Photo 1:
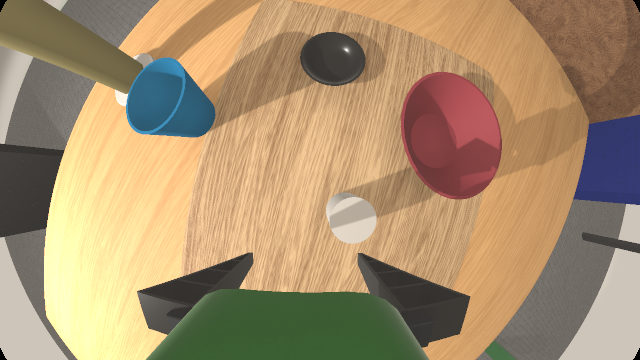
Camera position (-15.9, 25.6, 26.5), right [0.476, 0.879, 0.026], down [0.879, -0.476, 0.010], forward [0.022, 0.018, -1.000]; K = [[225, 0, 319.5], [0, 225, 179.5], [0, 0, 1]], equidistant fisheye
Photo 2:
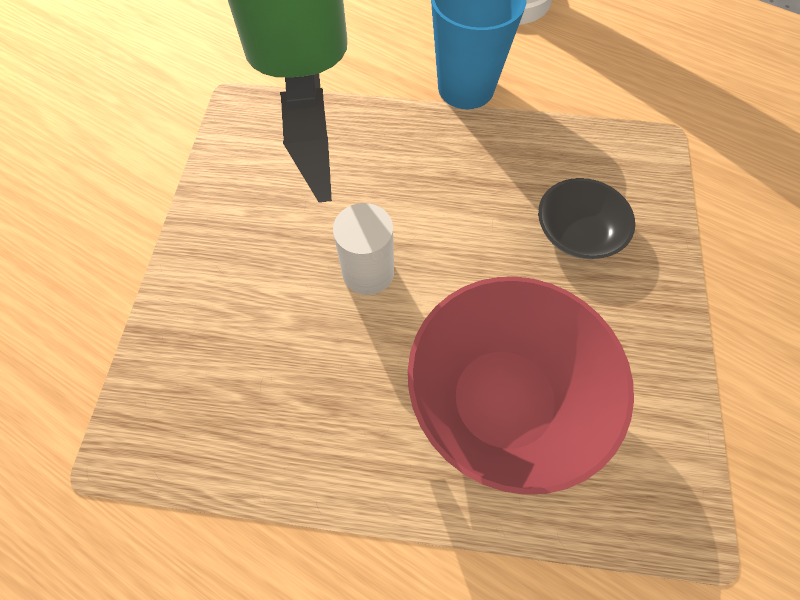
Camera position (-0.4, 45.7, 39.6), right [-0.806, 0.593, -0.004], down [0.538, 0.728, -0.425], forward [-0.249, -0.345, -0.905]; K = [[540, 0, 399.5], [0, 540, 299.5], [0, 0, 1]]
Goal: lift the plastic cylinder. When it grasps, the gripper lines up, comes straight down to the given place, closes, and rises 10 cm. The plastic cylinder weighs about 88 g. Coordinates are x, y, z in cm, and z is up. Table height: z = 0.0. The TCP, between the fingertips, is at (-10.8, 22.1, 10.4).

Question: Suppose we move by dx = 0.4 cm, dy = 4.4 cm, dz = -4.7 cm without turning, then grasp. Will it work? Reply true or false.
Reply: true

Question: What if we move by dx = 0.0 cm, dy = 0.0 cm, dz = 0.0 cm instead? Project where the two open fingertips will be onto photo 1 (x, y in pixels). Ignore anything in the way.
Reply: (253, 257) and (357, 258)

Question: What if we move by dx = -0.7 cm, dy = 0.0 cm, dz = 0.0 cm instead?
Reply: (248, 250) and (353, 251)

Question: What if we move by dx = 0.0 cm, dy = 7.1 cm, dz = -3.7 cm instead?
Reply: (331, 208) and (414, 206)
